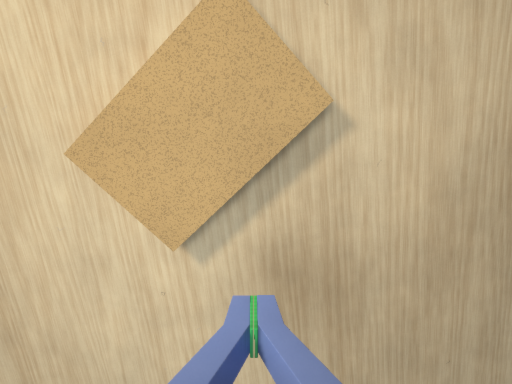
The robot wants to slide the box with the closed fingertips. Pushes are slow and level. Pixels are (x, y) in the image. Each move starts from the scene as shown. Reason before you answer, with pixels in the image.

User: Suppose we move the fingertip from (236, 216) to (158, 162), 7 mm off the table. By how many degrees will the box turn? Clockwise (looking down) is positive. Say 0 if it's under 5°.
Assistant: Center of mass: (198, 126)
Looking along the push, its line passes 40 mm left of the center of mass.
Pushing on the left turns it clockwise.
Answer: 32

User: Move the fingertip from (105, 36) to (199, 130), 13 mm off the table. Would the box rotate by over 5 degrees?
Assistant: Center of mass: (198, 126)
Looking along the push, its line passes 1 mm right of the center of mass.
That leaves almost no lever to turn it.
Answer: No

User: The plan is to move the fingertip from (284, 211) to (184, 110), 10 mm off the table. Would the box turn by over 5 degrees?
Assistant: Center of mass: (198, 126)
Looking along the push, its line passes 1 mm right of the center of mass.
That leaves almost no lever to turn it.
Answer: No.

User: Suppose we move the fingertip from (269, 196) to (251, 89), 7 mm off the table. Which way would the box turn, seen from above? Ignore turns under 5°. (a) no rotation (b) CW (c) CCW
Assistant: Center of mass: (198, 126)
Looking along the push, its line passes 41 mm right of the center of mass.
Pushing on the right turns it counterclockwise.
Answer: c

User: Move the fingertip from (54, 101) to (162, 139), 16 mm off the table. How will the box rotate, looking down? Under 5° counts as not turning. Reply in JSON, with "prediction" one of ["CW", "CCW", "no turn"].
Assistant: Center of mass: (198, 126)
Looking along the push, its line passes 16 mm right of the center of mass.
Pushing on the right turns it counterclockwise.
Answer: {"prediction": "CCW"}
